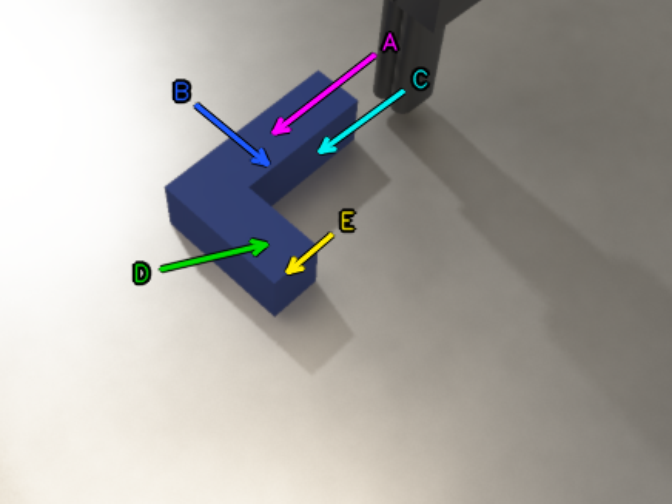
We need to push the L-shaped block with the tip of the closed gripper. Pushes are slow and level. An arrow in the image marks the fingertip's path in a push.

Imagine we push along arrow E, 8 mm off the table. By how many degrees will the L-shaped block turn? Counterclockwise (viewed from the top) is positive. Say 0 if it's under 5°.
-20
